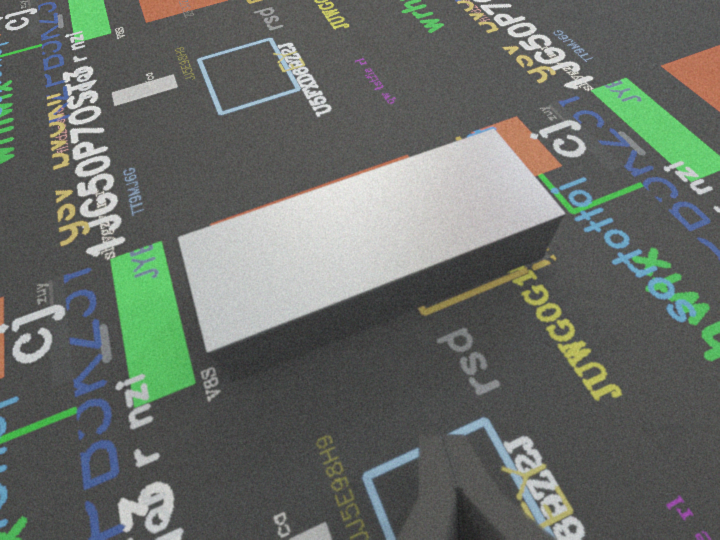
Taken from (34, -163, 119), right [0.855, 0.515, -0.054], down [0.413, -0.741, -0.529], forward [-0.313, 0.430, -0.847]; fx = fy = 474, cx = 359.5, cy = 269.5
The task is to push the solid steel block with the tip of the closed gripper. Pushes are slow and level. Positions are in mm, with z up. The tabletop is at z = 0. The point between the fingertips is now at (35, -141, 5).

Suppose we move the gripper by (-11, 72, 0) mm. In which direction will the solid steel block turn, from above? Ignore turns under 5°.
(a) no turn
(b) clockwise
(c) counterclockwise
c

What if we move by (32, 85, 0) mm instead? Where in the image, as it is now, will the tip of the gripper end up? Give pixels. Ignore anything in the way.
(680, 251)

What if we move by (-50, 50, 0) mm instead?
(363, 226)

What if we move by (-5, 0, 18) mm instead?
(429, 440)
